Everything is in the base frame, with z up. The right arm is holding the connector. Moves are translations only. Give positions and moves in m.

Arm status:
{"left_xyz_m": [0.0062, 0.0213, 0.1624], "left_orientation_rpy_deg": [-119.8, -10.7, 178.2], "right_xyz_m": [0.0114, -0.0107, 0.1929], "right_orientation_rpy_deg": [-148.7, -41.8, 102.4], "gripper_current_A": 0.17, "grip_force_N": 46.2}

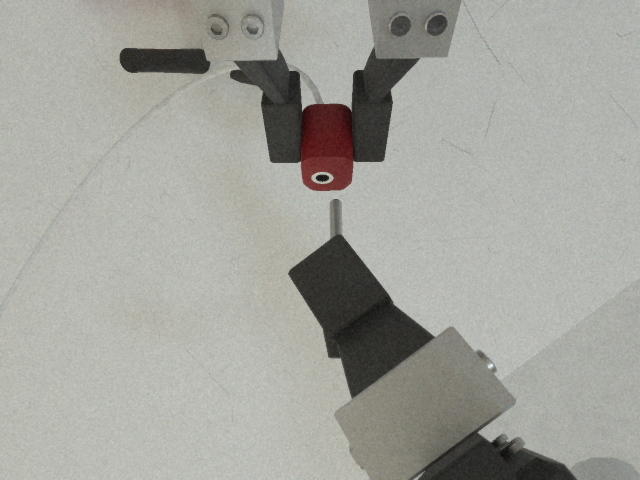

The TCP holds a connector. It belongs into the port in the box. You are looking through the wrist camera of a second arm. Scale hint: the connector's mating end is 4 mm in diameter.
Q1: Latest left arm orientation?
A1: [-119.8, -10.7, 178.2]
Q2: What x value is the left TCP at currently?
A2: 0.0062 m
